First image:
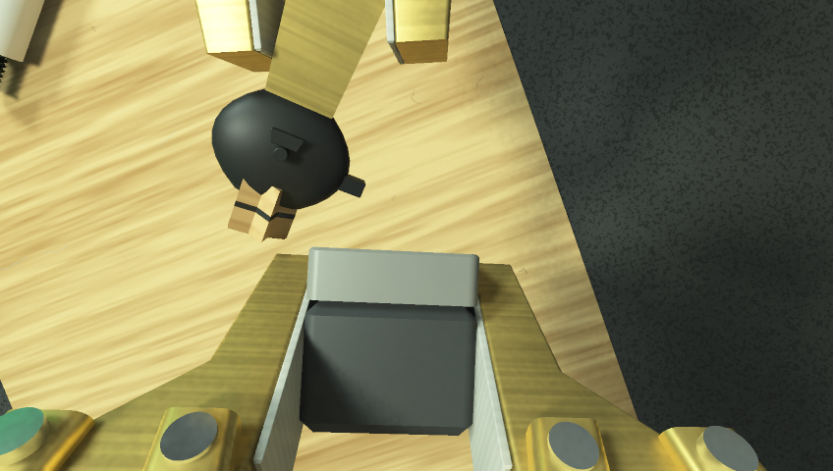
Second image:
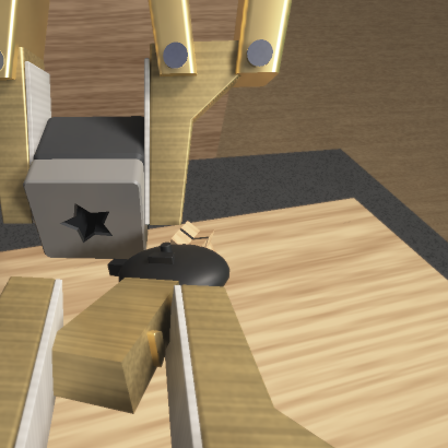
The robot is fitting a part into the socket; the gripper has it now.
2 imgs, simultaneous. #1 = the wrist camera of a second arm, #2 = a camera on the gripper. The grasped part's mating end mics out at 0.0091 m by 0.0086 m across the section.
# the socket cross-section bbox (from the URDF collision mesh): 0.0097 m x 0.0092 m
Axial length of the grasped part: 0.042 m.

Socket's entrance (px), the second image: (88, 223)
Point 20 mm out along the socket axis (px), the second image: (70, 304)
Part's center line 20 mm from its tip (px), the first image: (298, 110)
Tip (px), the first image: (256, 230)
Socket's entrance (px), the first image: (395, 250)
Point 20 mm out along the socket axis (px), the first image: (401, 123)
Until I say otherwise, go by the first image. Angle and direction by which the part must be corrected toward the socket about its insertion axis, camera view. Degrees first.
13.3° clockwise
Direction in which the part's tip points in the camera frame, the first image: [-0.41, 0.87, 0.26]
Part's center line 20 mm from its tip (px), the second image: (156, 291)
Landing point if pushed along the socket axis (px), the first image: (255, 244)
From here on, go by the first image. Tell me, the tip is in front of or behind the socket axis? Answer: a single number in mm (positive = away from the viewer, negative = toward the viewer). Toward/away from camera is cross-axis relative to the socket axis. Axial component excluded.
6.1
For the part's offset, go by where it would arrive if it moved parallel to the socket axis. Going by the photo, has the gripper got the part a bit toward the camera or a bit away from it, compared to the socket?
A bit away from the camera, 6.1 mm.
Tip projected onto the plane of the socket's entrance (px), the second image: (198, 233)
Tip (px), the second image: (198, 241)
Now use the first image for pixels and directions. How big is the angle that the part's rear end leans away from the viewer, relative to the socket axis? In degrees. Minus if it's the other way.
-23.0
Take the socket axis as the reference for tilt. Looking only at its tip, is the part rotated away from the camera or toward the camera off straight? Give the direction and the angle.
Away from the camera, 23.0°
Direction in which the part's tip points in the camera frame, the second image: [0.45, -0.43, 0.79]
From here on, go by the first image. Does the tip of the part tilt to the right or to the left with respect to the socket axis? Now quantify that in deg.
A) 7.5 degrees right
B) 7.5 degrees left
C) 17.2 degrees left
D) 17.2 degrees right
C
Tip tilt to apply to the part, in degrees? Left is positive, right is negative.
-17.2°
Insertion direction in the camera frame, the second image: [0.08, -0.74, 0.67]
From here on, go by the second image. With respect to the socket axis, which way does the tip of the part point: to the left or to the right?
Right
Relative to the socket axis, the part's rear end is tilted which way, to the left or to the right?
Left
